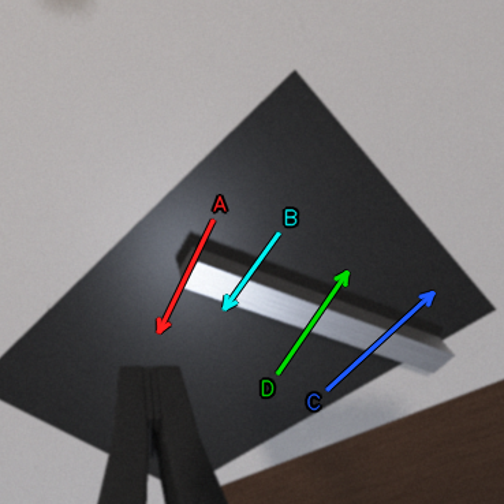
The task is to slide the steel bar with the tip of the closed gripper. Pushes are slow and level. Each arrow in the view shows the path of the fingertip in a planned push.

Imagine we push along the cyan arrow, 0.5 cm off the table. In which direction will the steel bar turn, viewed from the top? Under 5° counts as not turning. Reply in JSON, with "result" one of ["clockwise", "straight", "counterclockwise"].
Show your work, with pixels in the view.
The push goes from [278, 233] to [224, 308].
In the view, it goes mostly down.
The center of mass is at [322, 314]. Projected to the push's height, it's at [319, 310].
The push's line passes left of the center of mass.
Pushing down, left of the center of mass, turns it counterclockwise.
Answer: {"result": "counterclockwise"}
